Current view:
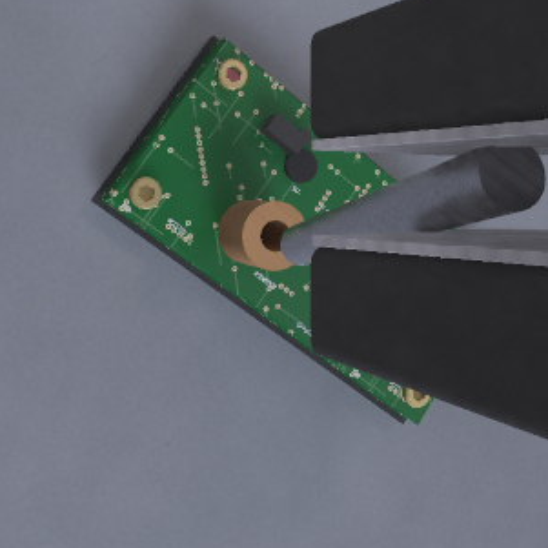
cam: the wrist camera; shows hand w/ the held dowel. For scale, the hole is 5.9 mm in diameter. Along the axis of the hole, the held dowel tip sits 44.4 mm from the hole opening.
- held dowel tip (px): (300, 244)
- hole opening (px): (275, 236)
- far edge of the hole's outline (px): (290, 238)
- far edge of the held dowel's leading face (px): (319, 247)
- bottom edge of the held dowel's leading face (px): (298, 265)
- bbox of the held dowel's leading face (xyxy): [280, 224, 319, 265]
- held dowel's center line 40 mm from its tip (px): (458, 192)
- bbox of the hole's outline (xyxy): [260, 220, 290, 251]
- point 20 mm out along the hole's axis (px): (317, 242)
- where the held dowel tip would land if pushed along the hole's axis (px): (209, 229)
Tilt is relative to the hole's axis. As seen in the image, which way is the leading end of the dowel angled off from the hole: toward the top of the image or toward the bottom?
bottom
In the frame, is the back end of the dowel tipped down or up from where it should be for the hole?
up
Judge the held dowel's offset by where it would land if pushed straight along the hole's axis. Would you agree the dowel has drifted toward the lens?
Yes
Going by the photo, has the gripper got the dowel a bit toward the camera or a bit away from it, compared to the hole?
A bit toward the camera, 13 mm.
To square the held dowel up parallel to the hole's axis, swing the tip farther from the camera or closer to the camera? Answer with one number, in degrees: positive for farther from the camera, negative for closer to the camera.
-5
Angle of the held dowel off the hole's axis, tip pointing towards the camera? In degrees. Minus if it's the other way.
-5
